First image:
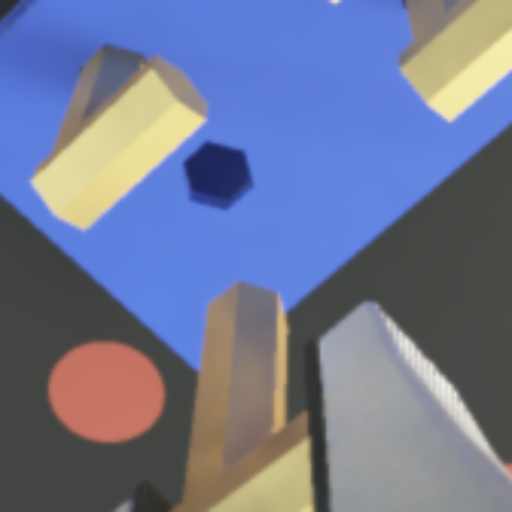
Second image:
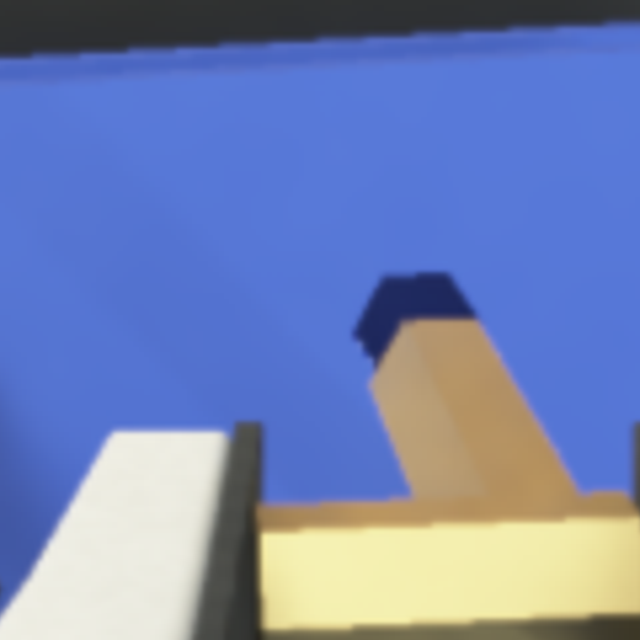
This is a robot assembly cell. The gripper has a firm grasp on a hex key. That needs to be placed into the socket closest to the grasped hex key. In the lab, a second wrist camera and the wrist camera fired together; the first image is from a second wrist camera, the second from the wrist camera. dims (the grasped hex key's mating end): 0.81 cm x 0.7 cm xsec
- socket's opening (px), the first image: (216, 176)
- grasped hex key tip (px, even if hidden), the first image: (247, 314)
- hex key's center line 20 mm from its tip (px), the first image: (239, 423)
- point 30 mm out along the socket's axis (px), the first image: (202, 296)
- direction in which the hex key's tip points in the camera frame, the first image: [0.03, -0.42, 0.91]
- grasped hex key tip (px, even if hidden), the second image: (440, 379)
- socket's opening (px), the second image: (417, 329)
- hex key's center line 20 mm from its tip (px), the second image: (490, 482)
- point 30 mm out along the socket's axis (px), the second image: (474, 456)
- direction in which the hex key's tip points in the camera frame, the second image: [-0.13, -0.16, 0.98]
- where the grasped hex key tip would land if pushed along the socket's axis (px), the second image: (388, 265)
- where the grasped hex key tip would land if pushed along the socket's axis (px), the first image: (255, 192)
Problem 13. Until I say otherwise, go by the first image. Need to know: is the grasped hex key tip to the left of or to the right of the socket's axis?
right
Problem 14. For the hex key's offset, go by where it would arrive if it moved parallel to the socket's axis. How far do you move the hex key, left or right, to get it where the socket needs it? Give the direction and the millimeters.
4.6 mm left
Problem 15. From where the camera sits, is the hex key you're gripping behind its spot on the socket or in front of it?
Behind
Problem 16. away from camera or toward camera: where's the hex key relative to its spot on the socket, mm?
away from camera, 1.6 mm
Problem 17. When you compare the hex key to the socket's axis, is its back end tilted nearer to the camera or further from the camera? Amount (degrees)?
0°
